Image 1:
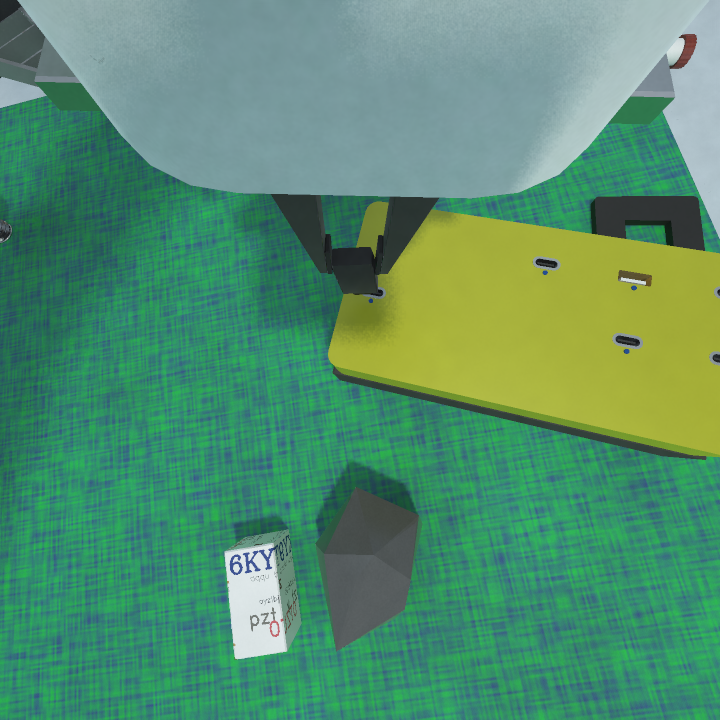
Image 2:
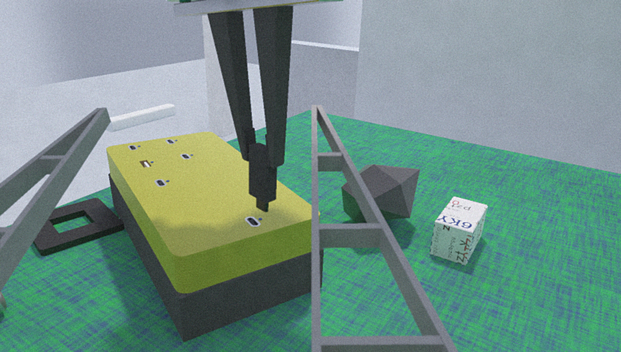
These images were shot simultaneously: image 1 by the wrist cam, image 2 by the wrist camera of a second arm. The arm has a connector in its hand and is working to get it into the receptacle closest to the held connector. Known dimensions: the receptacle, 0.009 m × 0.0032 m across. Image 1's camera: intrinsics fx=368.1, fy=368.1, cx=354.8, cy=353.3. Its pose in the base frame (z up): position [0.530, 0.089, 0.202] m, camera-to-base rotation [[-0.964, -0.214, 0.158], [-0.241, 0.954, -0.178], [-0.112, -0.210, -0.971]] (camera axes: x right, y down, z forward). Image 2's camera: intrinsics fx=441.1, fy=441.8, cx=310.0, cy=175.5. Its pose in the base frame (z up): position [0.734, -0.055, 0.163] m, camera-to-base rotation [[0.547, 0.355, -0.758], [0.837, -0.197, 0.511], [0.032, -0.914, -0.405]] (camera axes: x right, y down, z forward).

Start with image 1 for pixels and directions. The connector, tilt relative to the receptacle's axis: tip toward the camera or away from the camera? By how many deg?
away, 0.8 degrees
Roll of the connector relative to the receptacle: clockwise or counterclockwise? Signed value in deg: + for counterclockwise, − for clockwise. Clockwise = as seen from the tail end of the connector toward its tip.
13.1
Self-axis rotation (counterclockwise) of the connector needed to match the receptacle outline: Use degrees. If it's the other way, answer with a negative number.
-13.1
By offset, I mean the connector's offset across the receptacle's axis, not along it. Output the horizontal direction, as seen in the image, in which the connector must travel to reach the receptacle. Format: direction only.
right
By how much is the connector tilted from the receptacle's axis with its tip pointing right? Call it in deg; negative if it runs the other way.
1.0
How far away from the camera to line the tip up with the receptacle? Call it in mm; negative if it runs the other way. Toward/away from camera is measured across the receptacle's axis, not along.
2
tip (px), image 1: (362, 292)
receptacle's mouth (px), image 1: (373, 291)
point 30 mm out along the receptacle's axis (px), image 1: (367, 260)
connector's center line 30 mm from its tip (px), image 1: (352, 260)
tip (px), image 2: (262, 209)
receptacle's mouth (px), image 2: (252, 221)
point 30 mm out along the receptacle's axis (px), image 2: (251, 167)
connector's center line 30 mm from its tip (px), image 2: (262, 154)
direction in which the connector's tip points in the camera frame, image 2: [-0.05, 0.91, 0.40]
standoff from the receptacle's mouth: 8 mm
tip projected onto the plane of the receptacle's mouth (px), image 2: (262, 222)
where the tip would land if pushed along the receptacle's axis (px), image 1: (363, 298)
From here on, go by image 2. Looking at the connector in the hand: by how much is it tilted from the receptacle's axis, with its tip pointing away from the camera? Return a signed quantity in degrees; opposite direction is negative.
0.0
